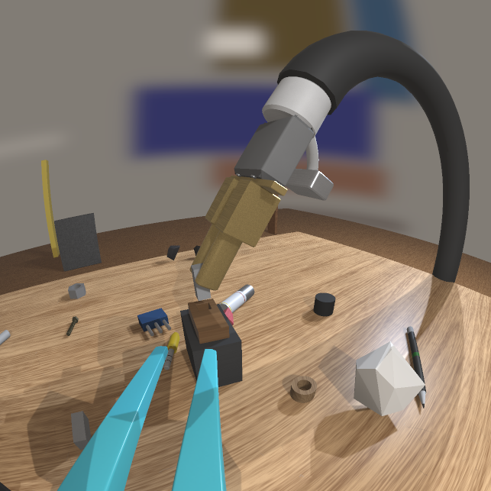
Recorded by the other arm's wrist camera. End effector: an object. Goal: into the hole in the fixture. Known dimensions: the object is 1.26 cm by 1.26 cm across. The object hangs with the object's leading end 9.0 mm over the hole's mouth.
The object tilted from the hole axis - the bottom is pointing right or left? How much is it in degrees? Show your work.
Bottom at (203, 296)
30 mm back along its center line: (198, 268)
If it were straight, that would be at (200, 267)
The difference has a component of 1.9 px left
At about 1.07 px/mm, that's 1.9 / 1.07 = 1.8 mm
Its top leans asin(1.8 / 30) = 3° that way, so its bottom points right
So: Right, 3°
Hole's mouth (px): (203, 306)
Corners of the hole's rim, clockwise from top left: (196, 304), (208, 302), (211, 308), (198, 311)
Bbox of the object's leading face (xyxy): [195, 292, 211, 301]
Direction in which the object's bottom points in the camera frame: [0.04, 0.92, 0.40]
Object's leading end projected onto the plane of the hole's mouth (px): (203, 304)
